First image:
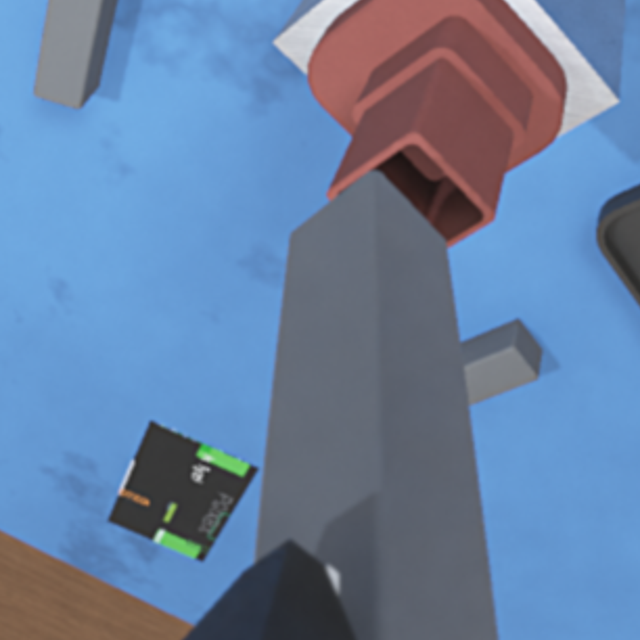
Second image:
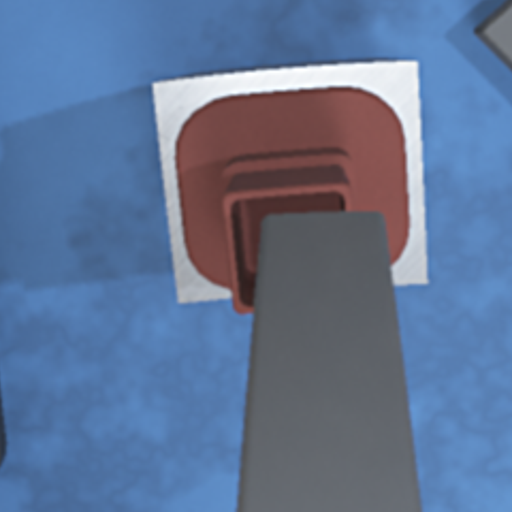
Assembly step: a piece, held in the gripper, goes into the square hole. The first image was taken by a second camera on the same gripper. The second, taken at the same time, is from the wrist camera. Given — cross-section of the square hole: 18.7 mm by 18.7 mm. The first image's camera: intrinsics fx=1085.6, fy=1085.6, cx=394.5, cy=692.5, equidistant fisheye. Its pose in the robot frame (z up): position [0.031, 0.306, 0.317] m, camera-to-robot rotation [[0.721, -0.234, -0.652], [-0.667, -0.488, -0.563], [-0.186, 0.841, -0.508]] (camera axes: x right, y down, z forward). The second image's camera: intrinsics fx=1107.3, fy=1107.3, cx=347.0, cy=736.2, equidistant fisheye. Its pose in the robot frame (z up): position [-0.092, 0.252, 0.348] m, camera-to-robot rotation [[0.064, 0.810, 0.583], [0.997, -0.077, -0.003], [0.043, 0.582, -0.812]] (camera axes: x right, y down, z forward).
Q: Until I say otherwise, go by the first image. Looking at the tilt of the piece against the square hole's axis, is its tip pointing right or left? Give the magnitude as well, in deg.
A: 9 degrees left
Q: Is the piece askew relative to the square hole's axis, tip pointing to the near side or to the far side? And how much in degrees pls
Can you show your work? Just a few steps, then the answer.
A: Tip at [368, 238]
50 mm back along its center line: [370, 425]
If it were straight, that would be at [286, 465]
The difference has a component of 54.8 px to the near side
At about 5.51 px/mm, that's 54.8 / 5.51 = 9.9 mm
Its rear end leans asin(9.9 / 50) = 11° that way, so its tip points to the far side
Answer: 11 degrees to the far side
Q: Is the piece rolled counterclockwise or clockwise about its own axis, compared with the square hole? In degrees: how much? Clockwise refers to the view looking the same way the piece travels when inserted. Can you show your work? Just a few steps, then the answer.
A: Across its tip, its midline runs from [328, 268] to [409, 207]
Matched to the square hole, that would run from [330, 269] to [408, 206]
So it's rolled about 2° clockwise
Answer: 2 degrees clockwise
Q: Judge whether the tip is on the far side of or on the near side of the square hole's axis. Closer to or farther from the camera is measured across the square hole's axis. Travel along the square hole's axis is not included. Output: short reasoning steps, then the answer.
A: Tip at [368, 238], square hole at [409, 206]
Gap along the axis ≈ 15.9 mm
Pushed straight in, it lands at [388, 186]
Its miss has a component of 12.1 px to the near side
Scale that way ≈ 4.84 px/mm
Offset = 12.1 / 4.84 = 2.5 mm
Answer: Near side
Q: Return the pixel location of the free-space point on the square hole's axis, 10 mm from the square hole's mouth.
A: [398, 238]
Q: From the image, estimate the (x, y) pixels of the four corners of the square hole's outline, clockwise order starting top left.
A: [332, 196], [413, 139], [488, 217], [406, 267]
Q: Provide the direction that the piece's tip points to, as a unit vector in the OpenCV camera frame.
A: [-0.02, -0.77, 0.64]
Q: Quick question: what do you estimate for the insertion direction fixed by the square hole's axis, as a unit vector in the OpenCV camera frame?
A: [0.19, -0.84, 0.51]
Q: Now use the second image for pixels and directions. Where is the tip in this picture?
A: [325, 263]
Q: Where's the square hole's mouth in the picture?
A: [291, 249]
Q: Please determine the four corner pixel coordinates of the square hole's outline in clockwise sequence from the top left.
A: [229, 200], [344, 190], [351, 298], [240, 308]
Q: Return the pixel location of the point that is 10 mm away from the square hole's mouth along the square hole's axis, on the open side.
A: [291, 260]
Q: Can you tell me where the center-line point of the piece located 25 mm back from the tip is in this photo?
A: [326, 344]
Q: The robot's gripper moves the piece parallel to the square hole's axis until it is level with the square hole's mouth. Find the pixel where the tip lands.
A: [322, 245]
